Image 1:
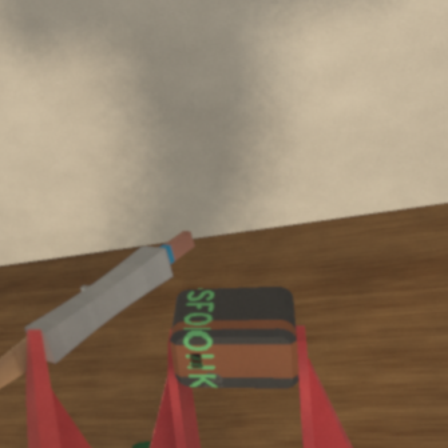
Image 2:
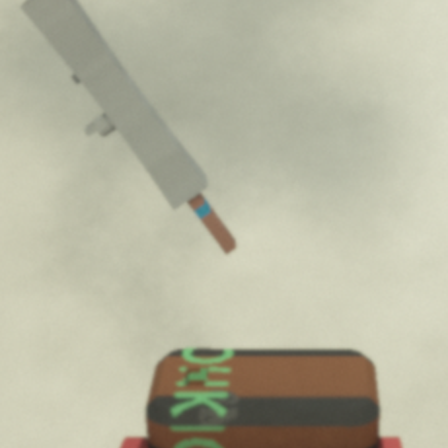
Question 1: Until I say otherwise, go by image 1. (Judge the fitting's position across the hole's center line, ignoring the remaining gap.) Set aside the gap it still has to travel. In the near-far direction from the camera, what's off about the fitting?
It's too near the camera.
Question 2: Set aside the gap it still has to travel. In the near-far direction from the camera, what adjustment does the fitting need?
Move it farther from the camera.
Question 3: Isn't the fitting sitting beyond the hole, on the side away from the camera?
No
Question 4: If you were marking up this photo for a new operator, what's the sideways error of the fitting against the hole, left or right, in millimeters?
Left, 4.6 mm
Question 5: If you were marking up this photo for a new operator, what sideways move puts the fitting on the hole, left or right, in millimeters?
Right, 4.6 mm
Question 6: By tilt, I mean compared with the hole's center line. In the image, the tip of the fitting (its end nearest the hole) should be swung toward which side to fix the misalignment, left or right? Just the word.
left
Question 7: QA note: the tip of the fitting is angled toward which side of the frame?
Right
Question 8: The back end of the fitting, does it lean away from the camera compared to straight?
Yes
